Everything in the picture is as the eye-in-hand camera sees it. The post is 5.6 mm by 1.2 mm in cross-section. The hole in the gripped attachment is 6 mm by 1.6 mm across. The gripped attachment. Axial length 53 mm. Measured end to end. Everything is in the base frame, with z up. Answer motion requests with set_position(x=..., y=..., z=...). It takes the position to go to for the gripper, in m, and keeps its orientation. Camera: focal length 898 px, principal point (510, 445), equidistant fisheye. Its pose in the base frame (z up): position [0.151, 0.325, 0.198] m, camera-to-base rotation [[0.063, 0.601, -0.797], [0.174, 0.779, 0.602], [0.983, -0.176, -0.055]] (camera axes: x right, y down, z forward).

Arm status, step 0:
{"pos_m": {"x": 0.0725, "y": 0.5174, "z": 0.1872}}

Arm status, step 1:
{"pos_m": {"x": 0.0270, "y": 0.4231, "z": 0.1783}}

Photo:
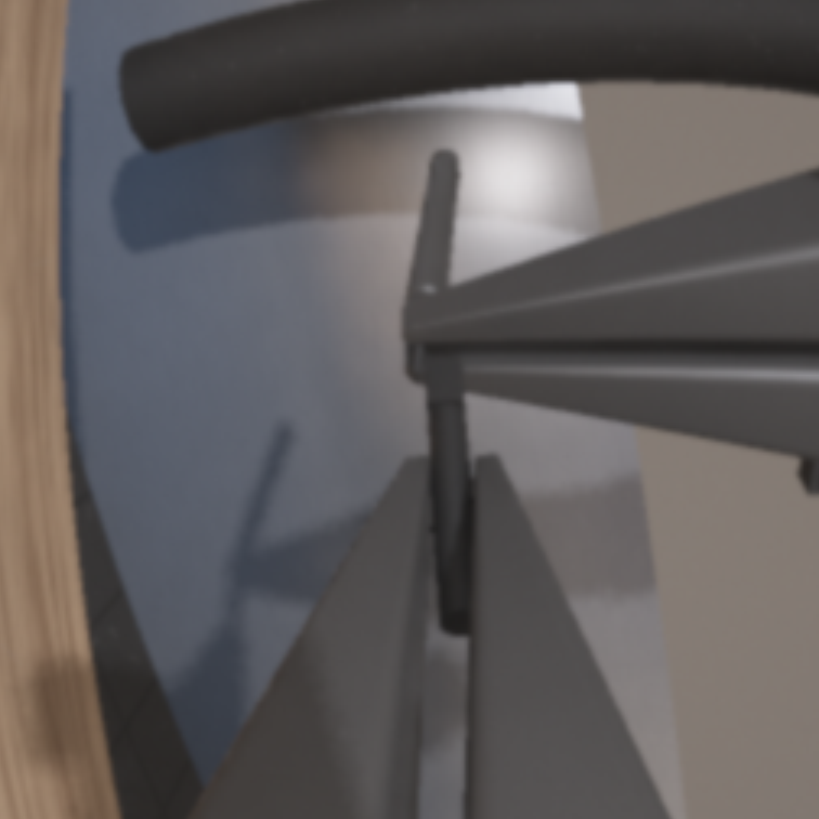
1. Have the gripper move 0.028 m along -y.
set_position(x=0.0270, y=0.3951, z=0.1783)

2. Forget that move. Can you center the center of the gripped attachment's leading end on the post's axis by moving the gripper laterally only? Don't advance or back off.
set_position(x=0.0267, y=0.4243, z=0.1723)

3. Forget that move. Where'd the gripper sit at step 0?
{"x": 0.0725, "y": 0.5174, "z": 0.1872}
